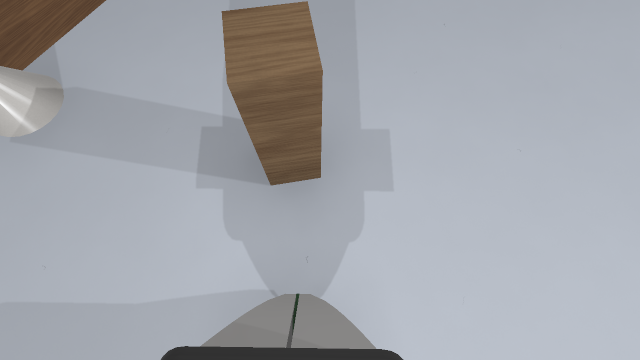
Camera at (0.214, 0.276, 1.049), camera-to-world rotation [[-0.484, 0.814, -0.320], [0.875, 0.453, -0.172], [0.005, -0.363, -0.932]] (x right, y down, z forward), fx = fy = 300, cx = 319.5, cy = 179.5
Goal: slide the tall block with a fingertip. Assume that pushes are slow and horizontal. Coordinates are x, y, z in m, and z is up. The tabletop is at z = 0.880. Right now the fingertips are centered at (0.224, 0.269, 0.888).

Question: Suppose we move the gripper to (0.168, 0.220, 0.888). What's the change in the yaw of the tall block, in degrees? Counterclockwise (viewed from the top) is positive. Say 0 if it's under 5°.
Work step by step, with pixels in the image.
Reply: The push goes from (297, 308) to (273, 173).
In the image, it goes mostly up.
The center of mass is at (284, 116). Projected to the push's height, it's at (291, 152).
The push's line passes left of the center of mass.
Pushing up, left of the center of mass, turns it clockwise.
Answer: -19
